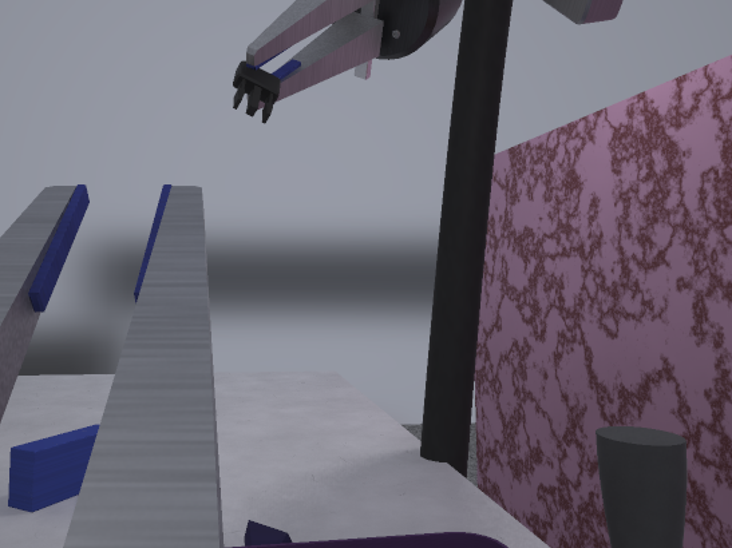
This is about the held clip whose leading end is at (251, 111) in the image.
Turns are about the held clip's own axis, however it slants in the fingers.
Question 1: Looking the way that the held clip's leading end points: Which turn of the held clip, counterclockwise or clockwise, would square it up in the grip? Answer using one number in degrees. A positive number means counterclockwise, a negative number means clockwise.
-27

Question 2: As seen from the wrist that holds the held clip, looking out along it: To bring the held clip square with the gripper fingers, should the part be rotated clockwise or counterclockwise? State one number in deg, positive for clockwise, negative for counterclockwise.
27

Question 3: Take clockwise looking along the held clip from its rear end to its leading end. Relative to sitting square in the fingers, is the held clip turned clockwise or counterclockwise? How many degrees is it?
27 degrees counterclockwise
